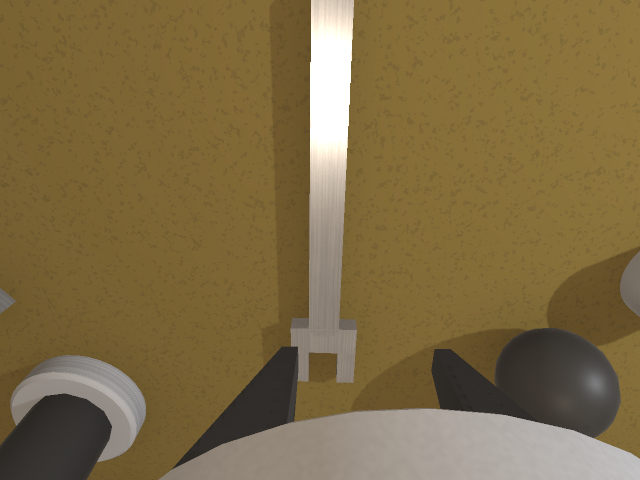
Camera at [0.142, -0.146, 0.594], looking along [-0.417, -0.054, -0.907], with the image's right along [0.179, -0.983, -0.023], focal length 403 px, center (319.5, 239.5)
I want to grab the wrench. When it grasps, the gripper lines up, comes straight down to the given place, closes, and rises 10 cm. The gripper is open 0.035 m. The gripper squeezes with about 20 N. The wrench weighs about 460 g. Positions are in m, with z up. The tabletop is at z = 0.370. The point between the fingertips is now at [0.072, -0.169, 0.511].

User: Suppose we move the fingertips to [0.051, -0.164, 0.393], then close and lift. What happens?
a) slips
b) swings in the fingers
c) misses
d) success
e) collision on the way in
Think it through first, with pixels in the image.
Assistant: Open fingertips: [299, 239] and [363, 240]
Their height above the table: 0.023 m
Way in: clear.
Between the pads: nothing. They close 0.012 m short of it.
Answer: c

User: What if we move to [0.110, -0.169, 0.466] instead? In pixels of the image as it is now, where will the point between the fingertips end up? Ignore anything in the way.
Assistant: [380, 174]

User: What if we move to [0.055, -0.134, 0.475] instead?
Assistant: [250, 310]

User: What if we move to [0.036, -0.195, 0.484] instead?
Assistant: [406, 395]

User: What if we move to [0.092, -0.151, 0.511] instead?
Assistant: [311, 282]

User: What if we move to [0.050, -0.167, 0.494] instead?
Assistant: [339, 376]

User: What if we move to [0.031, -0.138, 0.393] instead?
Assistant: [279, 262]

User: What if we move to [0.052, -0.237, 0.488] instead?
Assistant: [540, 389]

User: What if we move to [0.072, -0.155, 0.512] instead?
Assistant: [313, 352]
